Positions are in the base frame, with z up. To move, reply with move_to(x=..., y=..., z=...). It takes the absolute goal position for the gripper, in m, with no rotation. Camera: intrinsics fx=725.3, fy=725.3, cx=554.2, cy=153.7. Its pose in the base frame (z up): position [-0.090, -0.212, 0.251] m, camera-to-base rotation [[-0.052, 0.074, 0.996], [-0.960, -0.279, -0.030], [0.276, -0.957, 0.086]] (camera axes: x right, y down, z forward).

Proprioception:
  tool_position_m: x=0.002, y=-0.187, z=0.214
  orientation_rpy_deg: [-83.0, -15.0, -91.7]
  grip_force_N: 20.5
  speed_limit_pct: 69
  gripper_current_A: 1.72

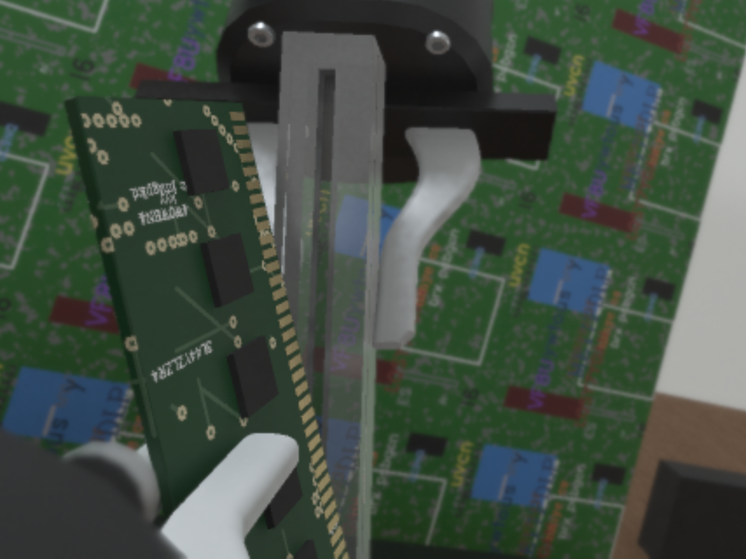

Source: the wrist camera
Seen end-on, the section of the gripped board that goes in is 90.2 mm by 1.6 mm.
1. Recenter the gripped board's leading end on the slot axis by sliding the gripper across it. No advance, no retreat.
move_to(x=0.002, y=-0.185, z=0.219)
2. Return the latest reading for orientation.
[-83.0, -15.0, -91.7]
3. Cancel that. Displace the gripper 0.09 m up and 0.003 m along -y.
move_to(x=0.002, y=-0.190, z=0.304)
